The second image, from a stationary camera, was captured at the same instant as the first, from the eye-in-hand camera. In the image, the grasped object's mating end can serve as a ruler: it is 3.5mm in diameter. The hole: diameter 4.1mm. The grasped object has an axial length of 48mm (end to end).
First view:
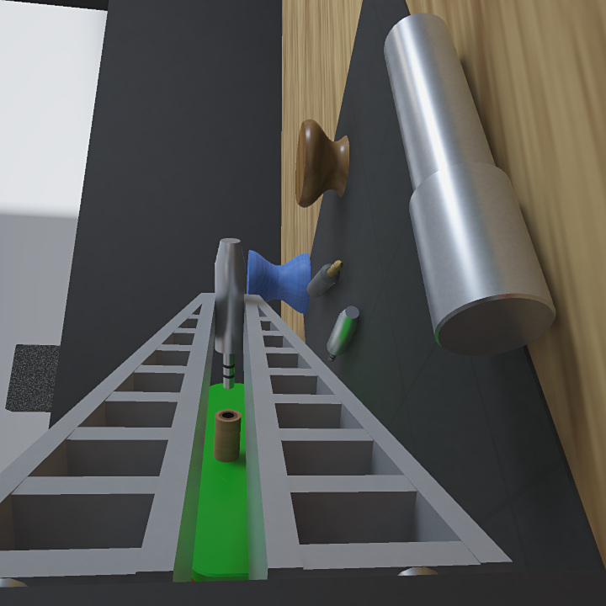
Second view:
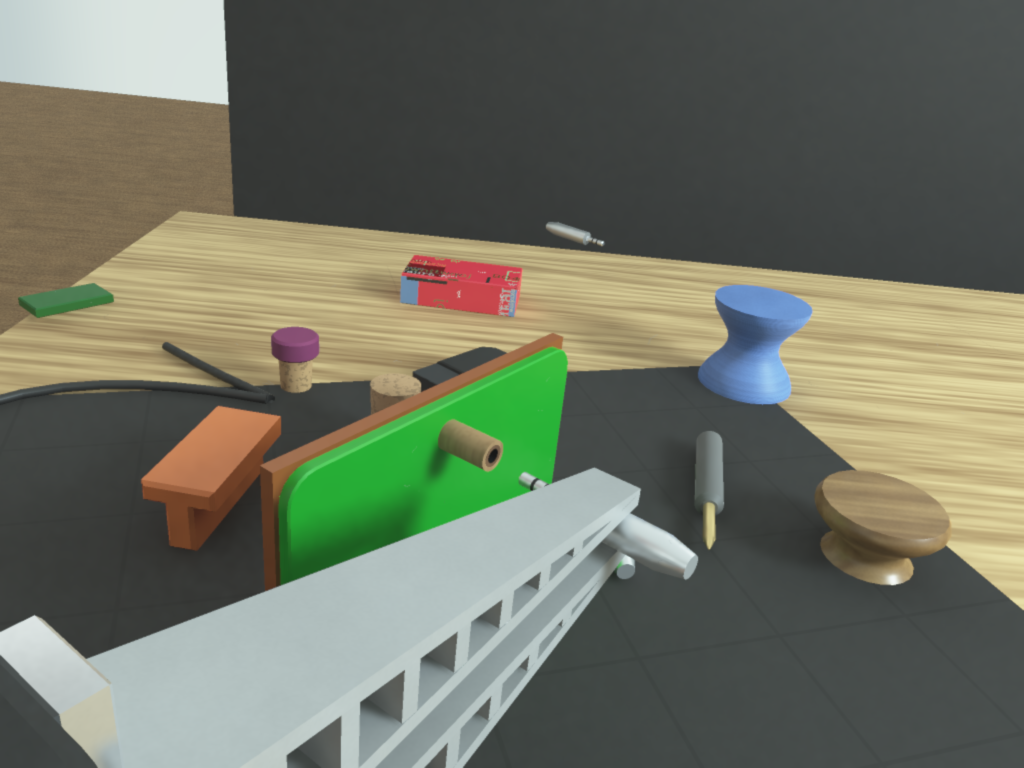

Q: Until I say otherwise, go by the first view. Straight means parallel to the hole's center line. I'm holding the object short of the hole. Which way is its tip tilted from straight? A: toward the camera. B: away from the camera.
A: B
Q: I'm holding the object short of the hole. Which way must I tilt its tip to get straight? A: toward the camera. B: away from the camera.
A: A
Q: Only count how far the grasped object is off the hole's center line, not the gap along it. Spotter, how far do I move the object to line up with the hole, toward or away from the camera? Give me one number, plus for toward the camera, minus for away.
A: -3 mm
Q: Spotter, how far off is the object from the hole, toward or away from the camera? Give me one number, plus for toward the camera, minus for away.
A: +3 mm
